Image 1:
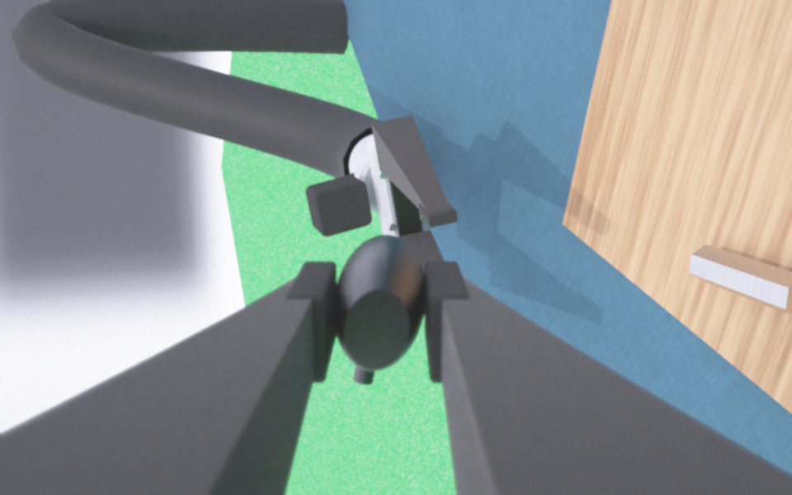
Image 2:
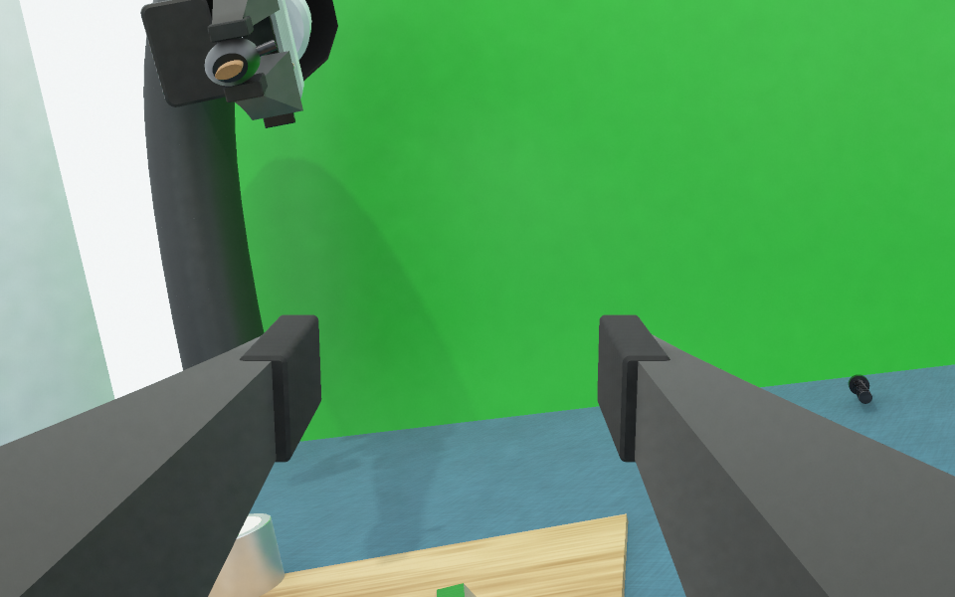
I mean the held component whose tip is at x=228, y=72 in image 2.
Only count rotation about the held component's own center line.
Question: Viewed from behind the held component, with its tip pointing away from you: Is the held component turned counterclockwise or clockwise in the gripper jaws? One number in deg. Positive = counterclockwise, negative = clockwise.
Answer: -11
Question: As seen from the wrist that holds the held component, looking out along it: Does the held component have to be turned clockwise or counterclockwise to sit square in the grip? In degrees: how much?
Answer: counterclockwise, 11°
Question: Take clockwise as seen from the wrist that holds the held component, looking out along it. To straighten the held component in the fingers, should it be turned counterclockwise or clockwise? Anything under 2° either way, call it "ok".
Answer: counterclockwise
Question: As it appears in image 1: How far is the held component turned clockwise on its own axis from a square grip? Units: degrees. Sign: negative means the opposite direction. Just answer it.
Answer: 11
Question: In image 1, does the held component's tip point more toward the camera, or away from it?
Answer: away
